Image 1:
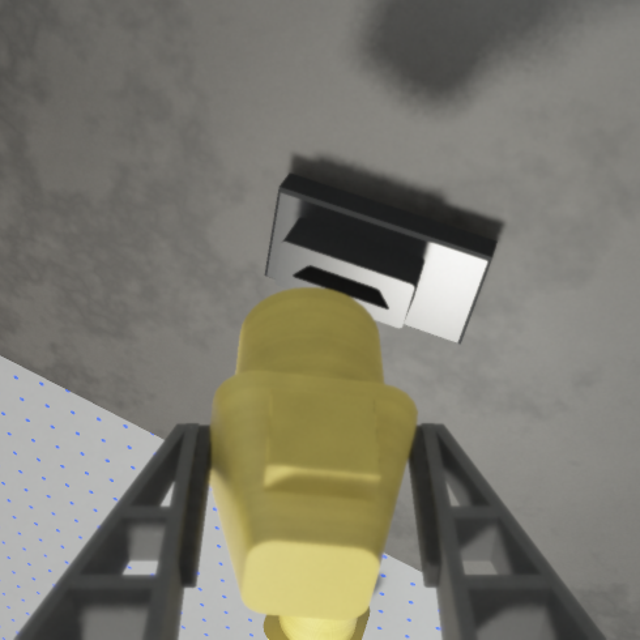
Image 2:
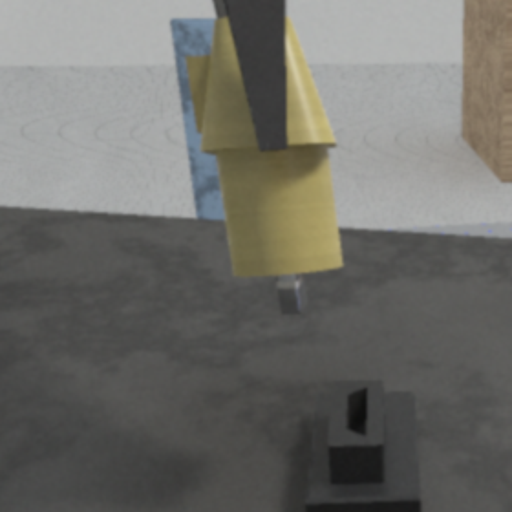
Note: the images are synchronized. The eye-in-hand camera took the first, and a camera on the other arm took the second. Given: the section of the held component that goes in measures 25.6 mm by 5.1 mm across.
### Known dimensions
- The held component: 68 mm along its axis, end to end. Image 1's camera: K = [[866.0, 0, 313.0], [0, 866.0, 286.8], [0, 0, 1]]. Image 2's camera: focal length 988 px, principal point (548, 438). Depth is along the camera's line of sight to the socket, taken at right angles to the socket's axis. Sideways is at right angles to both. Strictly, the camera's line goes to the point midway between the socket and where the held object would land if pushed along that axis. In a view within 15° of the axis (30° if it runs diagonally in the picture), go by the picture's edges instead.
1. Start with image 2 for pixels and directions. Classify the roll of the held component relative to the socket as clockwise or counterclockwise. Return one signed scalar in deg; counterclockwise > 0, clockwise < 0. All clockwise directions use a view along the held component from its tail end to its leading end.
2
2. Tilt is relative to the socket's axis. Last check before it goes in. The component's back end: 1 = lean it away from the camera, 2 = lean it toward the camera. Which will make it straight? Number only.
2
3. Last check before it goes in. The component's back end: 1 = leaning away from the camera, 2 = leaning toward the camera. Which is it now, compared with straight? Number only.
1
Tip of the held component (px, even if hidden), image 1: (309, 312)
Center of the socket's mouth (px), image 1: (342, 285)
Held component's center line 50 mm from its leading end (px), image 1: (309, 490)
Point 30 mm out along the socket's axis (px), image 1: (302, 359)
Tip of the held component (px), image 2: (294, 309)
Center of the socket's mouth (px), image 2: (357, 411)
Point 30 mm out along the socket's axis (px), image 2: (352, 310)
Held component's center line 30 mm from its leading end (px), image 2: (277, 188)
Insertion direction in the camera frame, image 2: [-0.06, 0.85, 0.53]
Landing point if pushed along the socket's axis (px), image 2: (302, 412)
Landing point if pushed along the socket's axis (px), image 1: (351, 238)
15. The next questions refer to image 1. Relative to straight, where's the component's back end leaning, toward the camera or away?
It's leaning toward the camera.
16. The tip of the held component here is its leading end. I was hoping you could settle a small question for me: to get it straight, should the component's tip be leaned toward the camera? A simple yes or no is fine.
Yes
